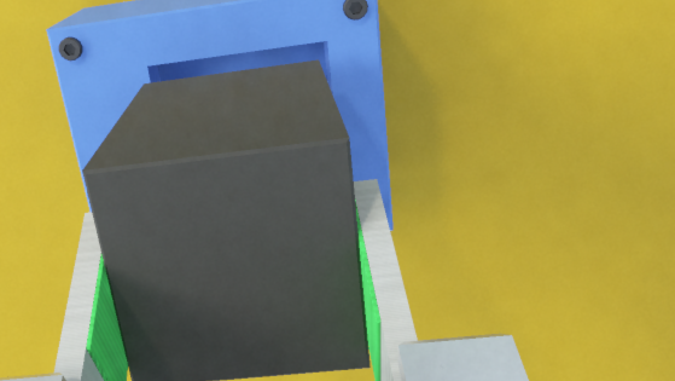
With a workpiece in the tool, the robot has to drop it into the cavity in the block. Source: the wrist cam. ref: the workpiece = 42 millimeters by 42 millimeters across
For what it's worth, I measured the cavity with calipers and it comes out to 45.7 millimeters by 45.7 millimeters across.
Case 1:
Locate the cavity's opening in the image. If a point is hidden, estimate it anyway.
x=248, y=139

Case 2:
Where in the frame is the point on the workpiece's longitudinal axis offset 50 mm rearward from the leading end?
x=234, y=247

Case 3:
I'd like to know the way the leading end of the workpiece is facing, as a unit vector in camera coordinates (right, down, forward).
[0.07, -0.34, 0.94]

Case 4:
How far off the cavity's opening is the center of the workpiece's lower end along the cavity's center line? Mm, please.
10.3 mm

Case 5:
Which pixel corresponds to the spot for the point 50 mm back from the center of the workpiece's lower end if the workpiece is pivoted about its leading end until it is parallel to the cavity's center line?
x=234, y=250

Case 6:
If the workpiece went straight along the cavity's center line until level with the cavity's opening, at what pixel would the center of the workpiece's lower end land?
x=243, y=140

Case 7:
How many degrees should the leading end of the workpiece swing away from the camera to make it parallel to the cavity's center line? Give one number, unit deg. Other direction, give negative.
-1

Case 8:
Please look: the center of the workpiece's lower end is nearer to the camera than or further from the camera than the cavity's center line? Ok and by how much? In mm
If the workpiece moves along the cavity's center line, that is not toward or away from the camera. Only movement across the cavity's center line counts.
further, 0.4 mm
